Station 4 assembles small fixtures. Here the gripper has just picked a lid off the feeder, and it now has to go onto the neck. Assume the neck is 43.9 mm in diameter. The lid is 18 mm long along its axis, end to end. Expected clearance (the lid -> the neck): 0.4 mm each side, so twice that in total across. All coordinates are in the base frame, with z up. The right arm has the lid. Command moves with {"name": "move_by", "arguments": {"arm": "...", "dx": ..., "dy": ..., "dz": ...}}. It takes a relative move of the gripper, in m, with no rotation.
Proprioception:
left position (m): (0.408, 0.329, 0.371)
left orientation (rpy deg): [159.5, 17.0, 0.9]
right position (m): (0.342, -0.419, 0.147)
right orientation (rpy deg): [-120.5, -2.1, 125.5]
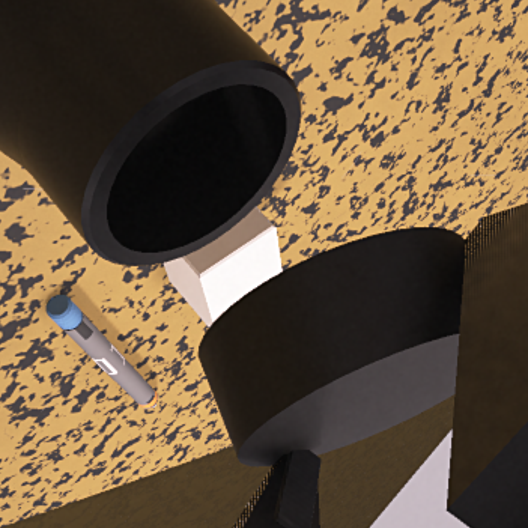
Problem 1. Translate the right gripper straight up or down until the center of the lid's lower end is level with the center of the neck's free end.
{"name": "move_by", "arguments": {"arm": "right", "dx": 0.000, "dy": 0.000, "dz": -0.031}}
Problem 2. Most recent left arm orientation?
[159.5, 17.0, 0.9]
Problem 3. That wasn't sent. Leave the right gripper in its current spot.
{"name": "move_by", "arguments": {"arm": "right", "dx": 0.000, "dy": 0.000, "dz": 0.000}}
